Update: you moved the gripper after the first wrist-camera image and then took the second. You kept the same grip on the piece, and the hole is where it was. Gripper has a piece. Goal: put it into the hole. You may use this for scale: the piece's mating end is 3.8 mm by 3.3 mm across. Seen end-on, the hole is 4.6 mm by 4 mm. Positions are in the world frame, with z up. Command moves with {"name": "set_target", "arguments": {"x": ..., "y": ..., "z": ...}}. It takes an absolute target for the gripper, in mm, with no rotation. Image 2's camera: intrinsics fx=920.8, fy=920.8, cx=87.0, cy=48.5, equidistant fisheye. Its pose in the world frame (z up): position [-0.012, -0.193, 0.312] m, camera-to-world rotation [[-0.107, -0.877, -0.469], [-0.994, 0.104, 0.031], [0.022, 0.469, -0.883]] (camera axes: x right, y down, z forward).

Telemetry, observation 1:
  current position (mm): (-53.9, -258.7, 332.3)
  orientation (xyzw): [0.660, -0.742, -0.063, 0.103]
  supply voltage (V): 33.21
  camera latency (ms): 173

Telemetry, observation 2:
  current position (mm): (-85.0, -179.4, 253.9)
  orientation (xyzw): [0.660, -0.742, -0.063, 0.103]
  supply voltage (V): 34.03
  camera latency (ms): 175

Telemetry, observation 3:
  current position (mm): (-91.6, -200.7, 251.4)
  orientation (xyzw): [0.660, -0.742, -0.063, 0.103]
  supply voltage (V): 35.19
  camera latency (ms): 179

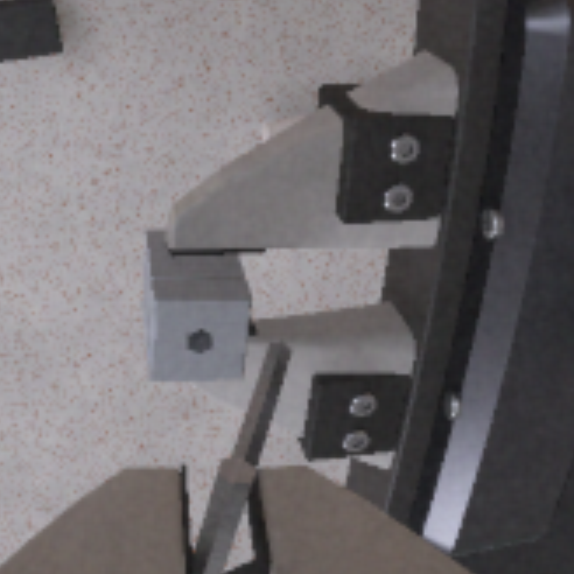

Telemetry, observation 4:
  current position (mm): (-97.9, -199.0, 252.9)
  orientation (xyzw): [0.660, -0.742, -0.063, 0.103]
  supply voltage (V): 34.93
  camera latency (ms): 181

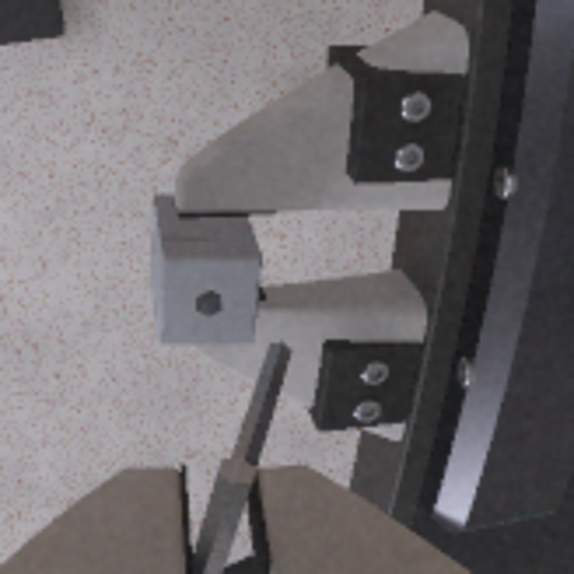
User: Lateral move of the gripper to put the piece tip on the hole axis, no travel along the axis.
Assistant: {"name": "set_target", "arguments": {"x": -94.6, "y": -190.6, "z": 252.1}}

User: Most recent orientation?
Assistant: [0.660, -0.742, -0.063, 0.103]

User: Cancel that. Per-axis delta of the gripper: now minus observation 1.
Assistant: (-44.0, 59.7, -79.4)
